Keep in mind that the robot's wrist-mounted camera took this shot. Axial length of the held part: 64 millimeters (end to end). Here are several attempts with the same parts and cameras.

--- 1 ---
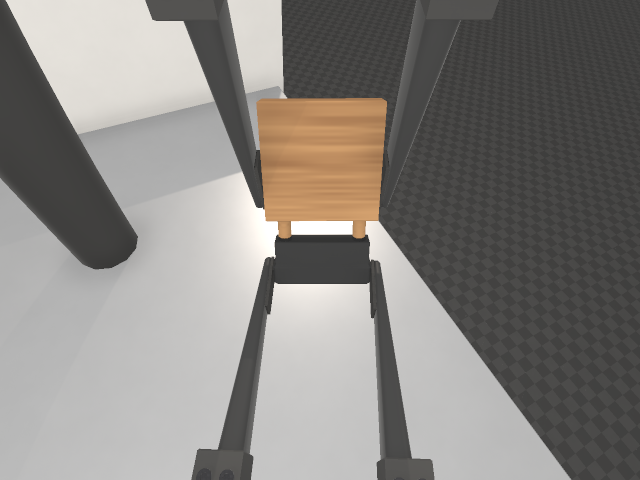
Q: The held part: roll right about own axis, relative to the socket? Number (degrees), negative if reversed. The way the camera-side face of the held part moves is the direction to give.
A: 0
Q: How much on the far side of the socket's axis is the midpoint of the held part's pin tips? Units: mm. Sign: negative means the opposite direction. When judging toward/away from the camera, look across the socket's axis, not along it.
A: 0.3
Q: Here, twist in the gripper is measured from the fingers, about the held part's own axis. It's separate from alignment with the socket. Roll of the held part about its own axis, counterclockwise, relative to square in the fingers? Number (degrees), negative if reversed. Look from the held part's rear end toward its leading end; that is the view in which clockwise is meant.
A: 0
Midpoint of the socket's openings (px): (322, 238)
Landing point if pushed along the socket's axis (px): (321, 238)

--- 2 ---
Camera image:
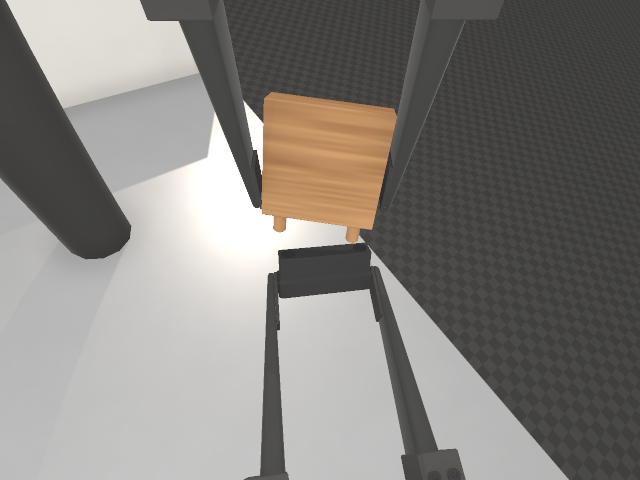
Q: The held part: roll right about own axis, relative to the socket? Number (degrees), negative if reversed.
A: -16
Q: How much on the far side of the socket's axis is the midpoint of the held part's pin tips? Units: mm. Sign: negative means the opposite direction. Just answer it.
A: 2.8
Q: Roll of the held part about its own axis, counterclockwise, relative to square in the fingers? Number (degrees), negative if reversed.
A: -5
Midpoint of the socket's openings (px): (324, 250)
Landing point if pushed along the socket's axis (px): (315, 247)

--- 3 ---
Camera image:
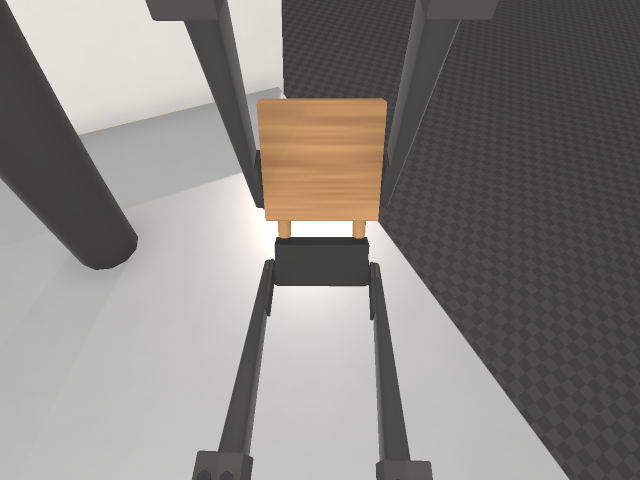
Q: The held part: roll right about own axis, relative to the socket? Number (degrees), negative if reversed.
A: 0
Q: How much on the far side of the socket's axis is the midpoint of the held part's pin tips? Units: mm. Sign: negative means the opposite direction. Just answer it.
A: 0.0
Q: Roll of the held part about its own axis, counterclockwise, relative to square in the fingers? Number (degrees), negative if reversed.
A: 0
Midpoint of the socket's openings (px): (321, 240)
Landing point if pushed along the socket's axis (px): (321, 240)
